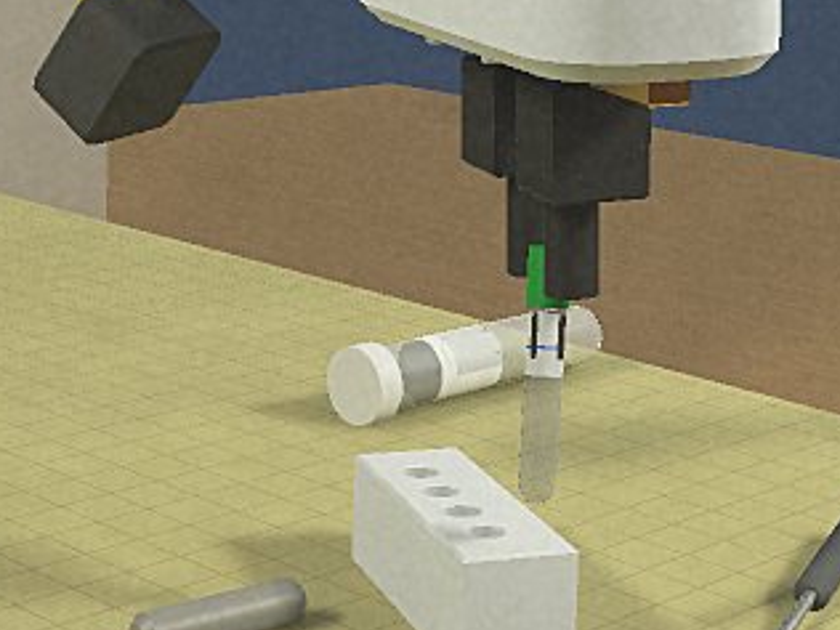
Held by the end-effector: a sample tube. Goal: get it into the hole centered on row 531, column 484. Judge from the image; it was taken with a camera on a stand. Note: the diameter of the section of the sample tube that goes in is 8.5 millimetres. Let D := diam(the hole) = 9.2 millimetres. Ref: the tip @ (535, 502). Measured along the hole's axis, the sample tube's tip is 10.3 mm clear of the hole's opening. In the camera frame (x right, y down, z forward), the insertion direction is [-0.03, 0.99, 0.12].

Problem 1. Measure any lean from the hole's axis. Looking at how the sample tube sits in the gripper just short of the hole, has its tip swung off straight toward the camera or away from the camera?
Its tip has swung 15° toward the camera.
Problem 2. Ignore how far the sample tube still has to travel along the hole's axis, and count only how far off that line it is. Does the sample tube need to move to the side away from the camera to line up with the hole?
Yes
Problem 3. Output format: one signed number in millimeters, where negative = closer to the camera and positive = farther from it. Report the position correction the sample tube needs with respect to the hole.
8.8
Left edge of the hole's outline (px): (464, 530)
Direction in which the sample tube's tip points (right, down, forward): [-0.07, 0.99, -0.14]
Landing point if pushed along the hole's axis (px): (533, 547)
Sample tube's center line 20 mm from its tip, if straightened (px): (539, 415)
